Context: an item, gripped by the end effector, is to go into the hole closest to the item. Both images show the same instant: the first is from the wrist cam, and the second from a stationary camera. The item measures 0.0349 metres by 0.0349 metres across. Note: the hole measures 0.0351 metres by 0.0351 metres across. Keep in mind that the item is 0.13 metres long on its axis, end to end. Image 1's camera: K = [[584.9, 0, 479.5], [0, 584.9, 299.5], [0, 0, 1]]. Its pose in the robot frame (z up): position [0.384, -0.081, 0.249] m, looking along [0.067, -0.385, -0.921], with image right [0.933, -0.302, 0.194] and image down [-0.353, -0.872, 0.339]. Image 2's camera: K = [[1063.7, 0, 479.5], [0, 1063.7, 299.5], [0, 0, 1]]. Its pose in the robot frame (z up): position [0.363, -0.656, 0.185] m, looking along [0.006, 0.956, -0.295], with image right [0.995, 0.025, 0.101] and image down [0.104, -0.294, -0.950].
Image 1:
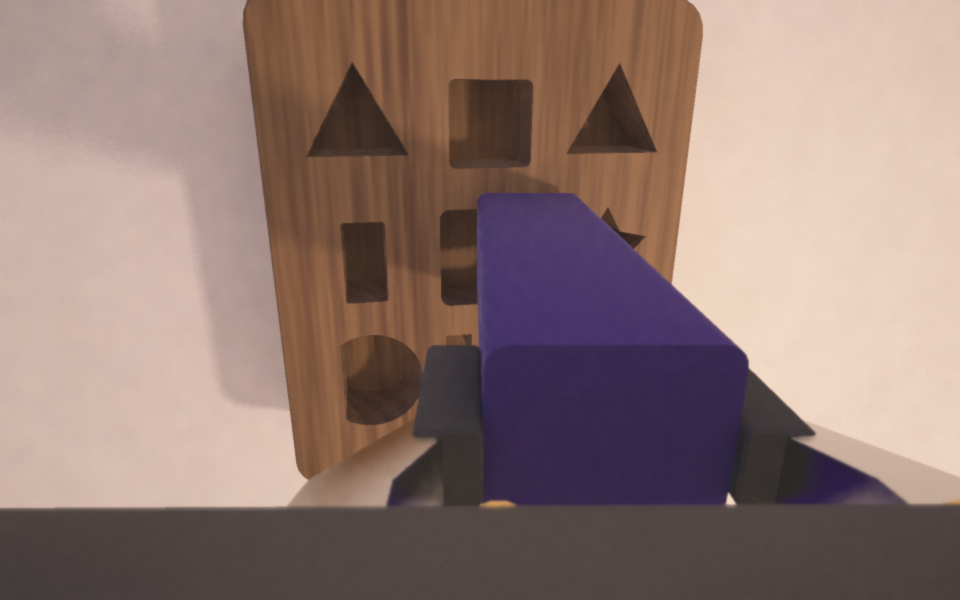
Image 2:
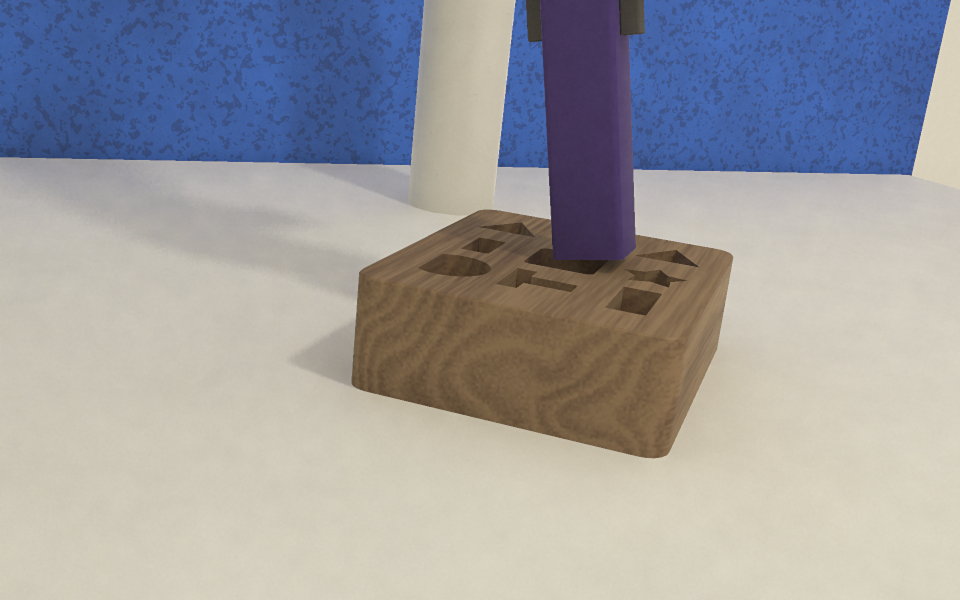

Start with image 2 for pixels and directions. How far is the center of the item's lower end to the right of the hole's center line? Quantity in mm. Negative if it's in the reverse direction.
+13.3
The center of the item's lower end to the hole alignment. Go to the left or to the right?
Left
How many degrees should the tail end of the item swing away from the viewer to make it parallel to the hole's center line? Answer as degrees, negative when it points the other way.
-4
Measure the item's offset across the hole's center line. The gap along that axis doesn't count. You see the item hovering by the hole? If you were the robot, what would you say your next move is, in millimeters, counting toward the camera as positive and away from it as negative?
+3.1 mm
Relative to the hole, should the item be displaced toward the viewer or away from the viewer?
Toward the viewer
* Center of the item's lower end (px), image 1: [527, 243]
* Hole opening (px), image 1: [489, 257]
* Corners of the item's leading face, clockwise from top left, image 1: [477, 192], [579, 193], [574, 290], [477, 290]
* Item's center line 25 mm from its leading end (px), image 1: [534, 261]
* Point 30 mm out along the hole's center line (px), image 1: [509, 283]
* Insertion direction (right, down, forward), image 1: [-0.19, -0.34, 0.92]
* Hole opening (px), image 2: [566, 260]
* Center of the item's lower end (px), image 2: [595, 253]
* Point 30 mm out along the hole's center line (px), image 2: [574, 201]
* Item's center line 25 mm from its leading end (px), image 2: [592, 202]
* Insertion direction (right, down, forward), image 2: [-0.10, 0.95, 0.29]
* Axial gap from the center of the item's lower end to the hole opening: 4.9 mm
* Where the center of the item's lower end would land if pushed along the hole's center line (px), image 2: [593, 262]
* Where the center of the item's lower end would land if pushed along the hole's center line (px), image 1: [523, 239]
